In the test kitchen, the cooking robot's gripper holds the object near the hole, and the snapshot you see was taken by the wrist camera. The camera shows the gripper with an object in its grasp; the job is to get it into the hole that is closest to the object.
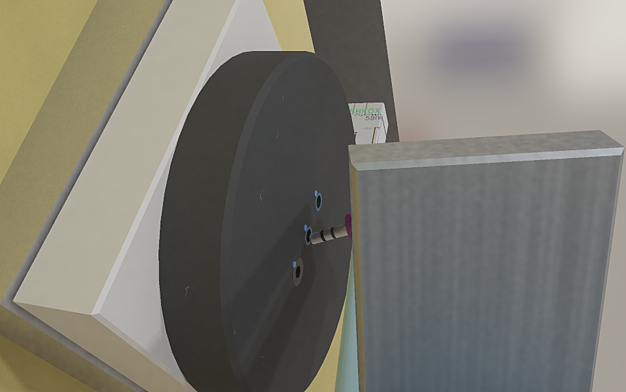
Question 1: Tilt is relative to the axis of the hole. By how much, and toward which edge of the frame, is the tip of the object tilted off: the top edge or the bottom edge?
19.4° toward the bottom edge
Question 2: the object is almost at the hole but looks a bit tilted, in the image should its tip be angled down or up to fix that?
its tip should be angled up.
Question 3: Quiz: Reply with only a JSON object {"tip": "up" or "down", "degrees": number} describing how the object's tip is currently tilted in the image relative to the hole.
{"tip": "down", "degrees": 19.4}
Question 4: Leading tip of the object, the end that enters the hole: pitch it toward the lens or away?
Toward the lens
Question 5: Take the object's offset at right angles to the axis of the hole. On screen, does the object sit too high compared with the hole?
No
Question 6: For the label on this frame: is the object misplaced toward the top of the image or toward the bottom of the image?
Bottom
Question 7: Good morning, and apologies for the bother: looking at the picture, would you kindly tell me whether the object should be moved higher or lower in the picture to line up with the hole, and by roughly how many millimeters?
Higher, by 1.0 mm
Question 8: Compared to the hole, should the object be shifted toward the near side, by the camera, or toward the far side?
Toward the far side, 2.1 mm.
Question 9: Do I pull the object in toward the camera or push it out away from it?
Push it out away from the camera, 2.1 mm.
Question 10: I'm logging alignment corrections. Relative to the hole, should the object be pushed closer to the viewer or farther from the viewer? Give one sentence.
It should be pushed farther from the viewer.
